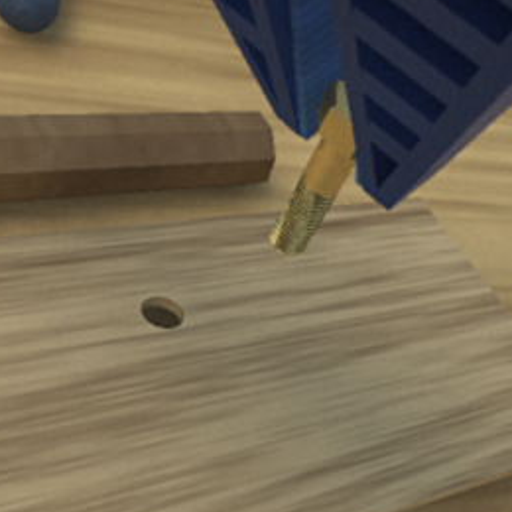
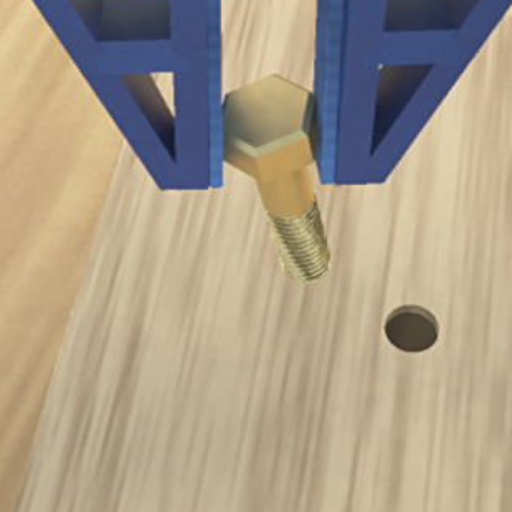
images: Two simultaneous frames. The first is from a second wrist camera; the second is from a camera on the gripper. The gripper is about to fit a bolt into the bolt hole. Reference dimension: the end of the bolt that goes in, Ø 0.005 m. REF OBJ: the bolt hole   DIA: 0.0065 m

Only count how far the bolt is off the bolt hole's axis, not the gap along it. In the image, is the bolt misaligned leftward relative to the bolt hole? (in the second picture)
Yes
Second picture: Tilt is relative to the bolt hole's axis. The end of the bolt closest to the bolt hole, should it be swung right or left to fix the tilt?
It should be swung left.
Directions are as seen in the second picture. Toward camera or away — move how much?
6.3 mm away from the camera.
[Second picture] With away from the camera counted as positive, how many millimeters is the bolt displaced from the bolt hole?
-6.3 mm
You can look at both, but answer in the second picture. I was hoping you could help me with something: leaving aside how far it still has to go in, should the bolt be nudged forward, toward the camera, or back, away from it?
back
